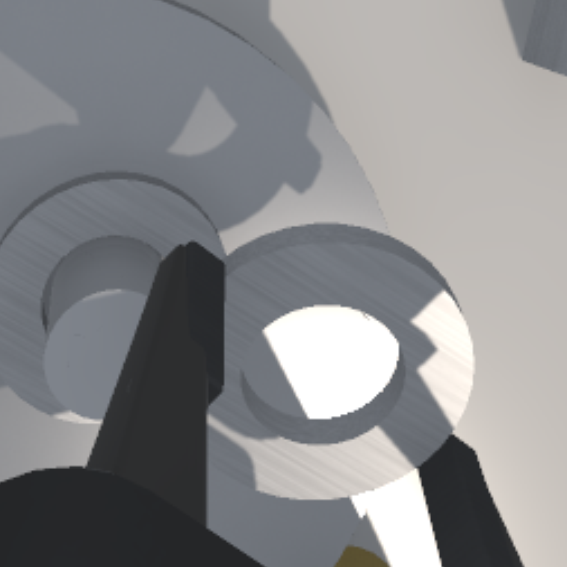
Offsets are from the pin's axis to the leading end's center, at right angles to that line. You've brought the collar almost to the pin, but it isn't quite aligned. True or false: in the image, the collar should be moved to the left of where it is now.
True
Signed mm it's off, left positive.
-35.0 mm
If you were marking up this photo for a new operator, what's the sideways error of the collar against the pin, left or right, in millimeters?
Right, 35.0 mm
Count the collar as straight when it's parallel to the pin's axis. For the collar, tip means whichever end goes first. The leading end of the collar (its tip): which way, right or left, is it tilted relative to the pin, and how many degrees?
Right, 12°
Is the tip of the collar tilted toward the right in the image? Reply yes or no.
yes
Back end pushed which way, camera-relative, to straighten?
Toward the camera.
